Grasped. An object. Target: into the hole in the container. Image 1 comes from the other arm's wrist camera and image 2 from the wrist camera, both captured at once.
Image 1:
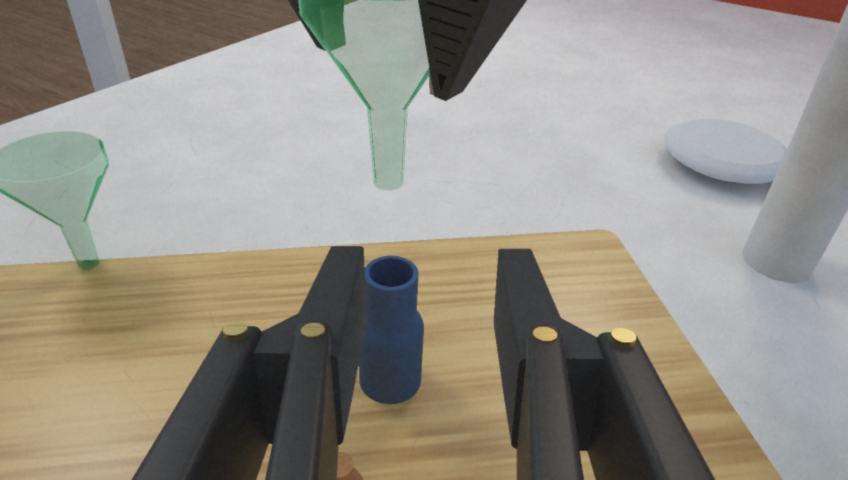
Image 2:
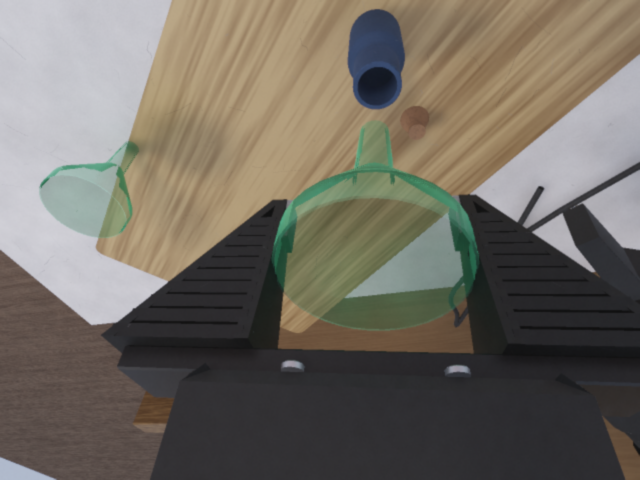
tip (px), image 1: [388, 182]
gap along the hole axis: 0.0447 m

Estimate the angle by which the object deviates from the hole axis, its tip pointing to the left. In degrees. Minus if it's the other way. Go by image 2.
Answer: -1.4
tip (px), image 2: [374, 133]
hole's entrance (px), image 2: [377, 86]
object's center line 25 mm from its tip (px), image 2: [373, 168]
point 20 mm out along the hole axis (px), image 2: [378, 105]
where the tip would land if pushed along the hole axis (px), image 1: [388, 269]
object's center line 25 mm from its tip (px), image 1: [387, 124]
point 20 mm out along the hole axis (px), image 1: [391, 235]
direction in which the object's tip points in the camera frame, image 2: [0.11, -0.71, 0.70]
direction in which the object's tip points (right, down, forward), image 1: [-0.02, 0.81, 0.59]
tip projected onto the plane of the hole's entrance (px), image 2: [373, 86]
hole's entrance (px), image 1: [391, 272]

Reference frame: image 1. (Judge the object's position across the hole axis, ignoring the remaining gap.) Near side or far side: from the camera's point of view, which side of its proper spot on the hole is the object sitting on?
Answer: Far side
